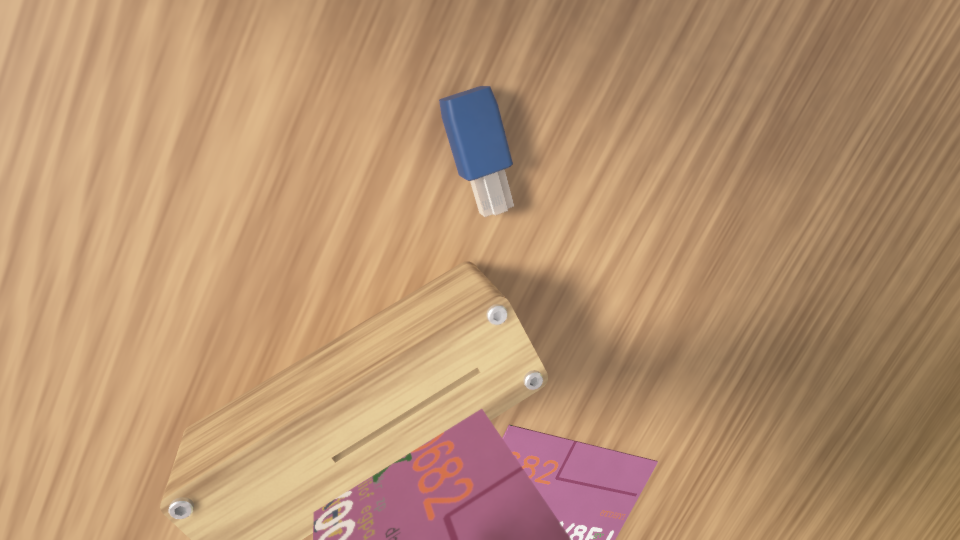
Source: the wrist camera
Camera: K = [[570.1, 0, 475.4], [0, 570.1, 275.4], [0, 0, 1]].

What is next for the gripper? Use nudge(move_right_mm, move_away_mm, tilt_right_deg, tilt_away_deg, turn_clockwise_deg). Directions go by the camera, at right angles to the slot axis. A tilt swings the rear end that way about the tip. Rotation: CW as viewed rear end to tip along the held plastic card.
nudge(5.6, 3.9, 0, 9, -2)
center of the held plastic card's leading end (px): [400, 459]
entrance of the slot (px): [407, 414]
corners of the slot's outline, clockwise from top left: [331, 457], [477, 367], [480, 372], [335, 462]
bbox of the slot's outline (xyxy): [331, 367, 480, 462]
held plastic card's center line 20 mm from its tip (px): [410, 497]
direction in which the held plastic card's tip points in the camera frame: [-0.25, -0.16, 0.95]
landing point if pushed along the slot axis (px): [387, 410]
